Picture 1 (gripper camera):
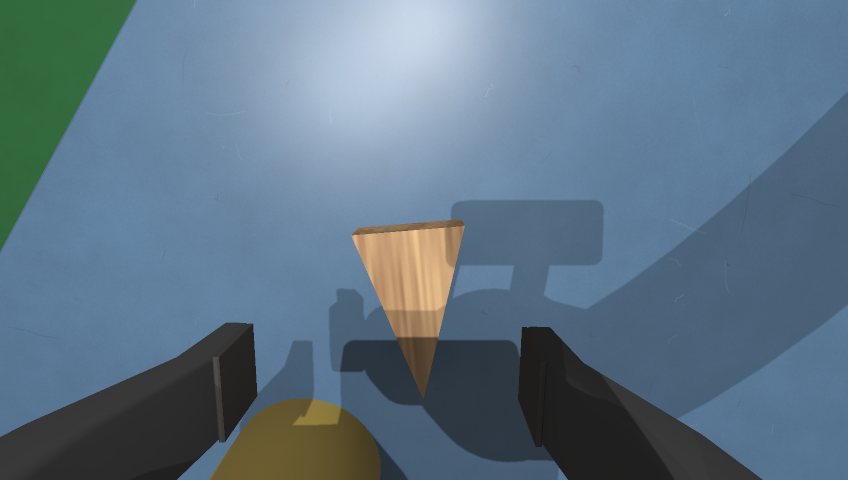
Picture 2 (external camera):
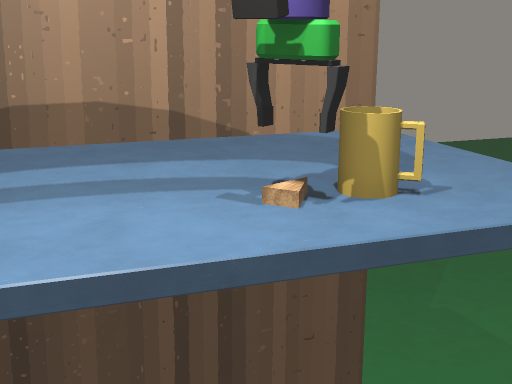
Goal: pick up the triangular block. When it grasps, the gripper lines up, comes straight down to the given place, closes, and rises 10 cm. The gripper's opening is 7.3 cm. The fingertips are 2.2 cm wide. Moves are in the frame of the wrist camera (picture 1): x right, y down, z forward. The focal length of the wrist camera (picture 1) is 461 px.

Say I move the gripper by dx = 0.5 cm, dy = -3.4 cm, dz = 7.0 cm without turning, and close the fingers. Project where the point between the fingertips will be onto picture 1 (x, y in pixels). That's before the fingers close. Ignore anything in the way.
(411, 238)

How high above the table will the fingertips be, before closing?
1.1 cm

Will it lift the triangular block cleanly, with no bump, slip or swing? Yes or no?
Yes

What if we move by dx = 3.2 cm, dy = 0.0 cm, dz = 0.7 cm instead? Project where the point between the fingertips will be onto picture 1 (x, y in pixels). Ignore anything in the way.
(500, 355)

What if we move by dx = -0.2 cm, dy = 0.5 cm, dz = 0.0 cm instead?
(379, 380)

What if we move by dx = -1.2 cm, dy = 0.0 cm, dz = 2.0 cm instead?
(354, 345)

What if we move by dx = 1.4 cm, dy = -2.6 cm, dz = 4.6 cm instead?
(433, 261)
